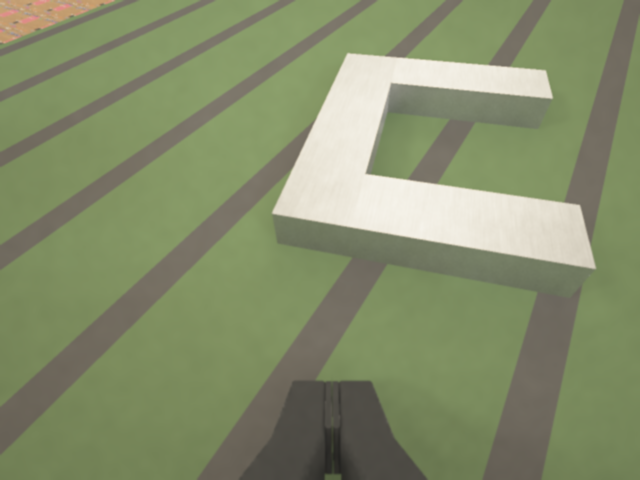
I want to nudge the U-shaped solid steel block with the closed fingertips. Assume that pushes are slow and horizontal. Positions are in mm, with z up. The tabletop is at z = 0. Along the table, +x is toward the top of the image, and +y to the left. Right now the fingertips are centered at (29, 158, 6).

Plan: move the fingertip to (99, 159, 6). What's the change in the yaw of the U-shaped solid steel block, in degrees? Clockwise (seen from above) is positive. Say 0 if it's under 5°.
7
